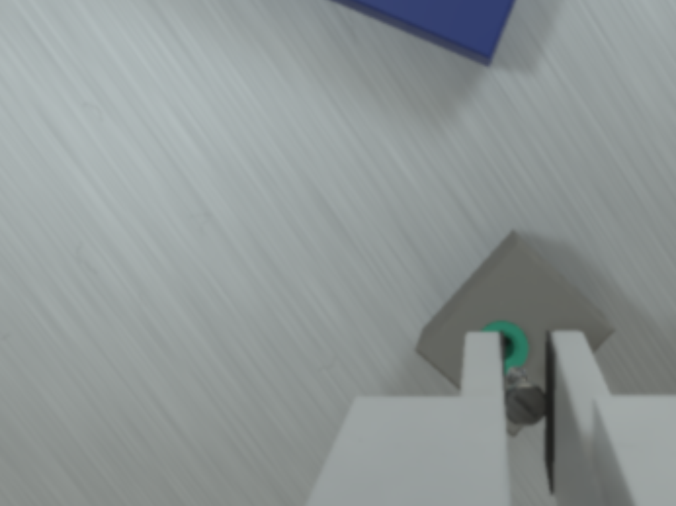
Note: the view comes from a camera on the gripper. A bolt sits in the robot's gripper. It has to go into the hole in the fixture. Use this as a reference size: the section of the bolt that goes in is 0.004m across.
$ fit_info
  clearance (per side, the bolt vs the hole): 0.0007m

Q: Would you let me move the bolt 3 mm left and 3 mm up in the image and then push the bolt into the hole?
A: Yes. It's already straight, so go ahead.

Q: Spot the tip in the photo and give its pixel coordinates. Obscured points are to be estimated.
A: (516, 375)

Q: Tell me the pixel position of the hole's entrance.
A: (501, 348)

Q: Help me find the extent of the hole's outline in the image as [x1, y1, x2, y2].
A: [488, 335, 514, 361]

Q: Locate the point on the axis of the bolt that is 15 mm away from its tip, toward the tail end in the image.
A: (521, 392)

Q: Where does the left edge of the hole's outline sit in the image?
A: (488, 348)

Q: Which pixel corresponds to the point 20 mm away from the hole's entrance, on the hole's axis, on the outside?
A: (503, 367)

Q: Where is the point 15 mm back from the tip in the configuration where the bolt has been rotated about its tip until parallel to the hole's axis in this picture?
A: (518, 392)

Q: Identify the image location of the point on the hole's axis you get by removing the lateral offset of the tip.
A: (502, 359)

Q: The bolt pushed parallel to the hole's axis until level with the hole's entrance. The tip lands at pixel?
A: (514, 364)
